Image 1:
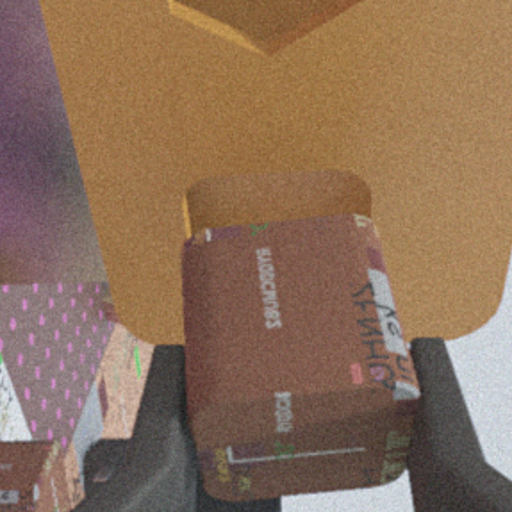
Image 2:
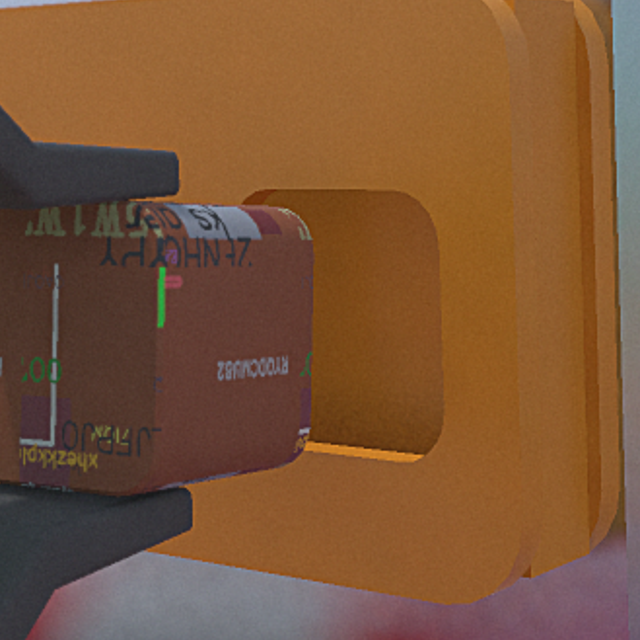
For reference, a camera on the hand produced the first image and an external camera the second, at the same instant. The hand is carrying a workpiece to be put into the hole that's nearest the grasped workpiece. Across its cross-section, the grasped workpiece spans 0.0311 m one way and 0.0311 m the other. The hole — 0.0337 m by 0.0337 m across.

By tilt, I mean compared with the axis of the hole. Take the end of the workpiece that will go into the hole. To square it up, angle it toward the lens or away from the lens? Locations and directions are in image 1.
Away from the lens
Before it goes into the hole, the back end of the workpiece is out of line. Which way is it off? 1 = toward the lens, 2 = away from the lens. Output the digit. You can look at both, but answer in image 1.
2
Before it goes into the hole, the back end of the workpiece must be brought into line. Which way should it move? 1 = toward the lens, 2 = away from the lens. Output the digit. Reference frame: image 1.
1
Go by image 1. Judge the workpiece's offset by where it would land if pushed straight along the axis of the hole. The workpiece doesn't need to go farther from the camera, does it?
Yes, it does.
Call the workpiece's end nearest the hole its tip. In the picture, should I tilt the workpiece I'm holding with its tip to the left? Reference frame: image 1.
No
